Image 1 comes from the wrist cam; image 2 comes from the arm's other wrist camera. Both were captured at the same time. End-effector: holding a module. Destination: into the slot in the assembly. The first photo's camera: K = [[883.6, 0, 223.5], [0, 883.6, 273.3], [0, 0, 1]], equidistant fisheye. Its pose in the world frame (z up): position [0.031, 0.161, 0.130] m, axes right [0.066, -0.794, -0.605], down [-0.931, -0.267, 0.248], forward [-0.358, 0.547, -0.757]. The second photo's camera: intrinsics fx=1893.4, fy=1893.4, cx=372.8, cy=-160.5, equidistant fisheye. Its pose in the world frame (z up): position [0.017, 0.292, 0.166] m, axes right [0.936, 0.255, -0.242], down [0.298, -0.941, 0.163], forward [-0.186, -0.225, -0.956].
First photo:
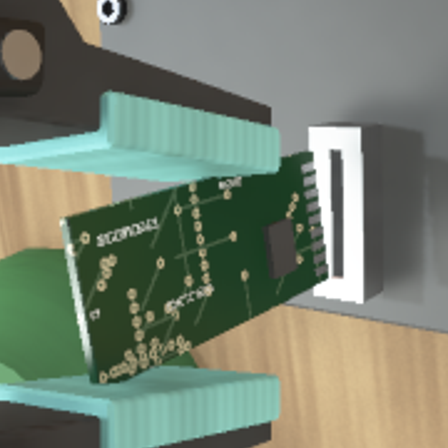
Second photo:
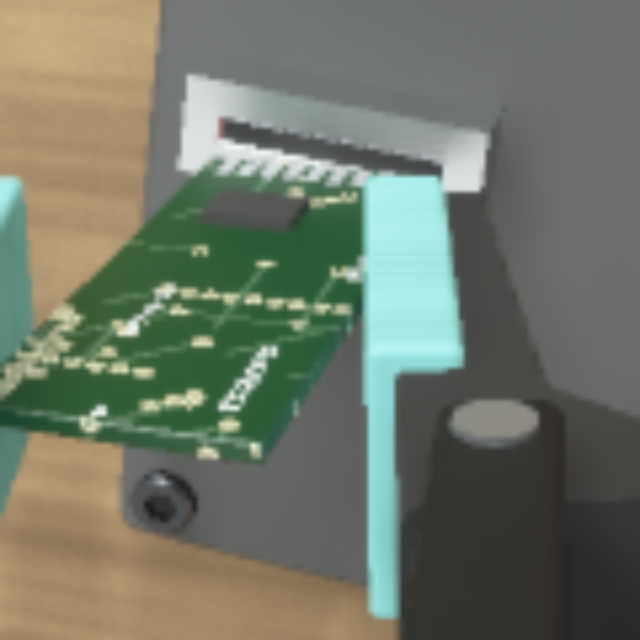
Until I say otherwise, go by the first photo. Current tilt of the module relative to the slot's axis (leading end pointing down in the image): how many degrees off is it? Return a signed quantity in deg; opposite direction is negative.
-0.2

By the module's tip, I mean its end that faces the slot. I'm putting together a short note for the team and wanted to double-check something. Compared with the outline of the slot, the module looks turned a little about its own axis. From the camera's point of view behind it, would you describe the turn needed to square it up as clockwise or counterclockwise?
Clockwise

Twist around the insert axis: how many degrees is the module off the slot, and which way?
7.0°, counterclockwise
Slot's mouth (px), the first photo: (336, 214)
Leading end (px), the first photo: (317, 215)
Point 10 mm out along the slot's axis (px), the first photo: (303, 227)
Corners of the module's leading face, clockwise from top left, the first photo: (304, 150), (313, 150), (330, 279), (321, 278)
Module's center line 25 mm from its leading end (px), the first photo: (219, 253)
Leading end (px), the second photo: (324, 175)
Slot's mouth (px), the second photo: (329, 152)
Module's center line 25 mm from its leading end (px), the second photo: (235, 283)
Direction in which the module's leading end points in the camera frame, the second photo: [0.25, -0.16, 0.96]
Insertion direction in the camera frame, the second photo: [0.24, -0.16, 0.96]
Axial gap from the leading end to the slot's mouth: 6 mm
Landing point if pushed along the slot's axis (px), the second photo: (340, 154)
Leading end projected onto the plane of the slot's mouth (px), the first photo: (336, 208)
